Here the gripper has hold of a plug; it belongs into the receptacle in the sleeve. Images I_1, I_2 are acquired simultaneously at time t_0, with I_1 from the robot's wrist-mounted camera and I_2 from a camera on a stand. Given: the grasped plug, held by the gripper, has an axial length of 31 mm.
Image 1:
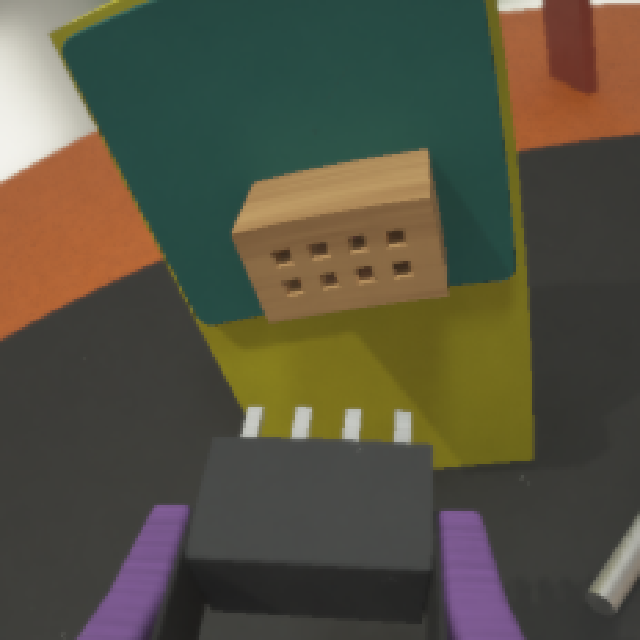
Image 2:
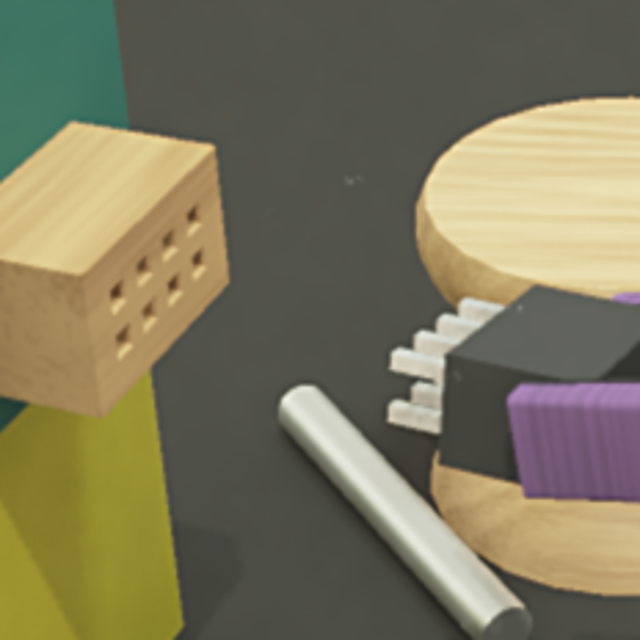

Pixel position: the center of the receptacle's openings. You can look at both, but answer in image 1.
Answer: [342, 263]
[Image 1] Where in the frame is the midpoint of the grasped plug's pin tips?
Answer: [330, 429]
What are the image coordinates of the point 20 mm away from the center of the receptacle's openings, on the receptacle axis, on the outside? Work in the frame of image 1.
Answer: [334, 318]
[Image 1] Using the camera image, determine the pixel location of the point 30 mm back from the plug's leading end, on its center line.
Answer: [310, 587]
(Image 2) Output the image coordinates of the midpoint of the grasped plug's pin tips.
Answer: [428, 358]
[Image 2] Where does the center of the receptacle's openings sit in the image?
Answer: [159, 278]
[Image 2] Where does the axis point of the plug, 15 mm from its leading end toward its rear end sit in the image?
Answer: [523, 379]
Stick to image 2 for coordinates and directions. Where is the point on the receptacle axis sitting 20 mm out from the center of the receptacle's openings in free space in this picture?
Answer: [275, 301]
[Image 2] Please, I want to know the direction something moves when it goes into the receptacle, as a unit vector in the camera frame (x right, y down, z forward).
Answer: [-0.89, -0.16, 0.42]
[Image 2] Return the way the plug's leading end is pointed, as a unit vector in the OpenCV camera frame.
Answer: [-0.88, -0.18, 0.43]
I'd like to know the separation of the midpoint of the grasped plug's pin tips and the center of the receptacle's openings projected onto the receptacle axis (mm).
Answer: 44.6 mm
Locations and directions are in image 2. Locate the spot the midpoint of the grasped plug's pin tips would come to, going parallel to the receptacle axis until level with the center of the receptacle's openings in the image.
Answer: [163, 305]
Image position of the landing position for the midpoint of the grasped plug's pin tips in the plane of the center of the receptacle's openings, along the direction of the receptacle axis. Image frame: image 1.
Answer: [348, 281]
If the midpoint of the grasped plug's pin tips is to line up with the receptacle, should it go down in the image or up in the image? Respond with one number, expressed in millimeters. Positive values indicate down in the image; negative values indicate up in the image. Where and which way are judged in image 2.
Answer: -3.9
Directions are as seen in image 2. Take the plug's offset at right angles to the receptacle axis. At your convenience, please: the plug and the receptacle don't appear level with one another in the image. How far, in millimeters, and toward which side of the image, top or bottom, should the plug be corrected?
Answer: Toward the top, 3.9 mm
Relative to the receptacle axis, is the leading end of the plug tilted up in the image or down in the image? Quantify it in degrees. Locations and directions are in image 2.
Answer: Up, 1°
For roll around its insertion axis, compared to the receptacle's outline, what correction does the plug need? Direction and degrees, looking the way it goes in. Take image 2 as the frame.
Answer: Counterclockwise 13°
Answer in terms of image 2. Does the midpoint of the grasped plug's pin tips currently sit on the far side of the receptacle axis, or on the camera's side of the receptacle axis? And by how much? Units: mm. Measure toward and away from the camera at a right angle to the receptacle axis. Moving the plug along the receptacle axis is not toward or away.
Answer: Far side, 2.9 mm
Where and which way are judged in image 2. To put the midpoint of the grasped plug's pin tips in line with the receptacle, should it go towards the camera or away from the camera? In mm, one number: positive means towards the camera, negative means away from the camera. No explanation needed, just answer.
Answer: 2.9
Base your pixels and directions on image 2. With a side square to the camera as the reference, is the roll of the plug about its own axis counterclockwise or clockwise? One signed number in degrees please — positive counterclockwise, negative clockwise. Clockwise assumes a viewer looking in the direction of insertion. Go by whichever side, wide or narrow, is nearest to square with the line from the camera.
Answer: 24
